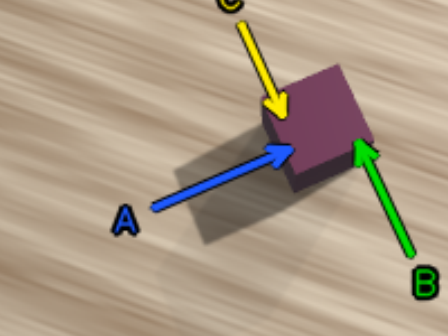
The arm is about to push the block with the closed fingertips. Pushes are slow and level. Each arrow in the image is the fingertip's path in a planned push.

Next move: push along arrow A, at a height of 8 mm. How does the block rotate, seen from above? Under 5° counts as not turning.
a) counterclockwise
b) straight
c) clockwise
b

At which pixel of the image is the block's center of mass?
[315, 130]

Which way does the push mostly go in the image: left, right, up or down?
right
